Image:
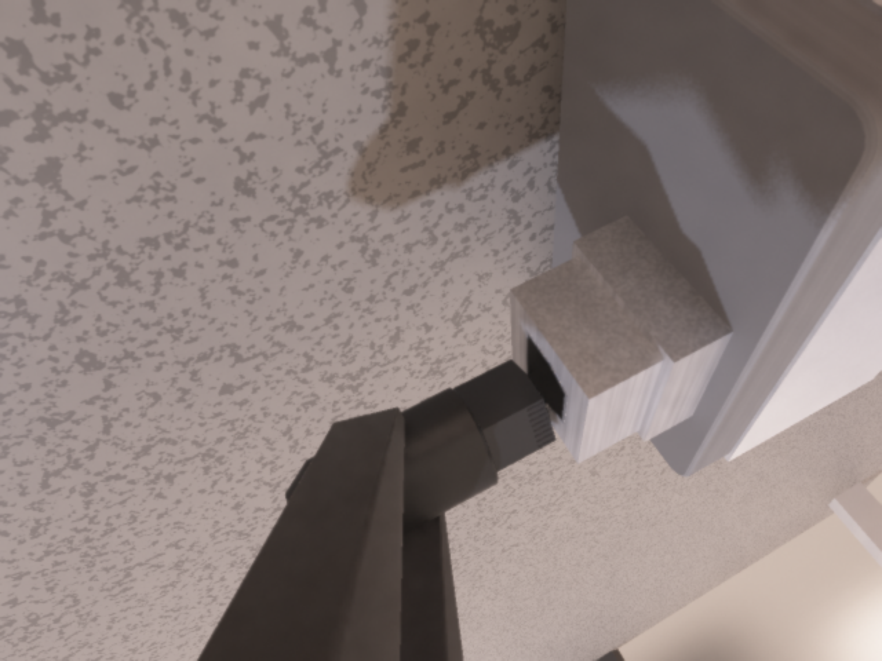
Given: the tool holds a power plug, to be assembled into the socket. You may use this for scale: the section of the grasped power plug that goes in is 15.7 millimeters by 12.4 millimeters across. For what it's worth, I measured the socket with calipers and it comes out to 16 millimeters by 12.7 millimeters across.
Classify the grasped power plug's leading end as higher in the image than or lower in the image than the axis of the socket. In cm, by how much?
lower, 0.3 cm
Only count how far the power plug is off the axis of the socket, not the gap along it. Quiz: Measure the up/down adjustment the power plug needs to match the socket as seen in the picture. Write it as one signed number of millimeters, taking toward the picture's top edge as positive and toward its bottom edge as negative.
+3 mm
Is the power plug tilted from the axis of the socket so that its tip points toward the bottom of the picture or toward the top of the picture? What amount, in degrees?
0°
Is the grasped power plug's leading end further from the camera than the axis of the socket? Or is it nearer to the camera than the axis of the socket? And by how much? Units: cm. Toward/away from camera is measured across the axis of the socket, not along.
further, 0.8 cm
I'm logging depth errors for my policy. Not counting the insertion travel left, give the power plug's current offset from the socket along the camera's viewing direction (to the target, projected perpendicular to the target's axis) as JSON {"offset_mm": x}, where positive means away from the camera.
{"offset_mm": 8}
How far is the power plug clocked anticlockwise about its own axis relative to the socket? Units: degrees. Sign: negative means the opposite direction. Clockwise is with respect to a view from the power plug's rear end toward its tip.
27
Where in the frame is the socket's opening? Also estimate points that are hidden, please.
(545, 380)
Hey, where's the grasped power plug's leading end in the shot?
(535, 403)
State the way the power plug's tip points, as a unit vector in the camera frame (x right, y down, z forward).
[0.89, -0.44, 0.16]
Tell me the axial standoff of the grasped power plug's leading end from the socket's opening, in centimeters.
0.2 cm
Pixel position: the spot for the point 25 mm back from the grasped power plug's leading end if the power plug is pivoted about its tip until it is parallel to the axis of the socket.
(422, 462)
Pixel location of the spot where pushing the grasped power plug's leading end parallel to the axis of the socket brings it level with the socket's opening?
(543, 399)
